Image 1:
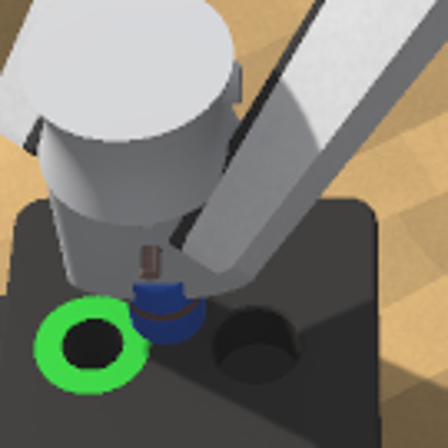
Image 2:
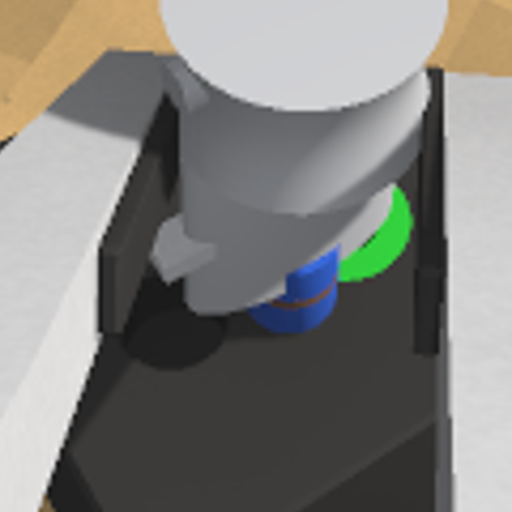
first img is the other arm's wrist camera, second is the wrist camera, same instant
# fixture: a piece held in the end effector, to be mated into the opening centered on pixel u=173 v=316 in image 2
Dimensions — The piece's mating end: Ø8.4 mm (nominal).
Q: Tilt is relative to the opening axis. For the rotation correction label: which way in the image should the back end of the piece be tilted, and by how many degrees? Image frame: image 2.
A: Left, 1.7°

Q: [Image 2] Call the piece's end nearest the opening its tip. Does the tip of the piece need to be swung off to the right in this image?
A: Yes.

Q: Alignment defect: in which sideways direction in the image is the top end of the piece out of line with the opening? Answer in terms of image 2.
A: Right

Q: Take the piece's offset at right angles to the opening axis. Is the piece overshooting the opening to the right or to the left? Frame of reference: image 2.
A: right

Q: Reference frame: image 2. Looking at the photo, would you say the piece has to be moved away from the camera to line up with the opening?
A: No

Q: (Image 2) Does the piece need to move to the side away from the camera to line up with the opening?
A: No
